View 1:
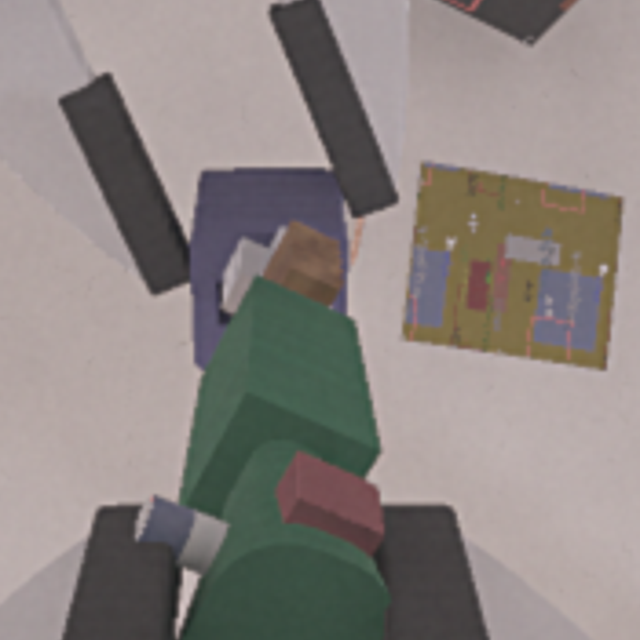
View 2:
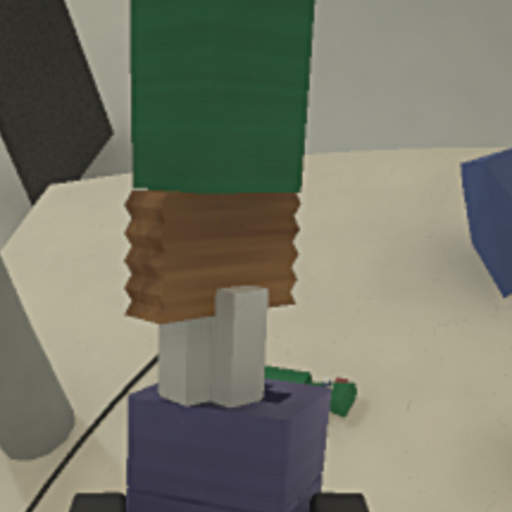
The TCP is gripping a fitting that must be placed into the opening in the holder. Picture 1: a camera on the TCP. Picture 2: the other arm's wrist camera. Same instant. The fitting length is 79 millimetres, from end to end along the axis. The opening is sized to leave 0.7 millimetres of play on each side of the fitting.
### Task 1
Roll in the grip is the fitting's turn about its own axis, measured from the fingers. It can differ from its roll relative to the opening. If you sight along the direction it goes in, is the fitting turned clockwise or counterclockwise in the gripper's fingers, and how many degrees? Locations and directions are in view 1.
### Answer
Clockwise, 26 degrees
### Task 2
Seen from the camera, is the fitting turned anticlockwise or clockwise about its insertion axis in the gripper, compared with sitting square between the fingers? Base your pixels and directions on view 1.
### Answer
Clockwise
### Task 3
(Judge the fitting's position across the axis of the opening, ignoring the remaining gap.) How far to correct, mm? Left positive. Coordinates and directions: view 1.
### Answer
1.1 mm
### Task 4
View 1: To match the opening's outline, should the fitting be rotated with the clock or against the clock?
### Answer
against
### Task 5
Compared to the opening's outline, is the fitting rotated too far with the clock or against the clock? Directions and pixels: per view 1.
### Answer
with
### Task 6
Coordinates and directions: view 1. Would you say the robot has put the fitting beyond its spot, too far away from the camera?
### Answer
No
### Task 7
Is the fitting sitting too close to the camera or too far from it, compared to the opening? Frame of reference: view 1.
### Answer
Too close
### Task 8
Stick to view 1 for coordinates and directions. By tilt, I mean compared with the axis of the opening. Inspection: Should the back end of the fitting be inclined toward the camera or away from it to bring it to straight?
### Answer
The back end should be inclined 5° away from the camera.
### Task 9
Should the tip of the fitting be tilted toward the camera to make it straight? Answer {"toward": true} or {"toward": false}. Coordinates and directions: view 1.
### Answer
{"toward": true}
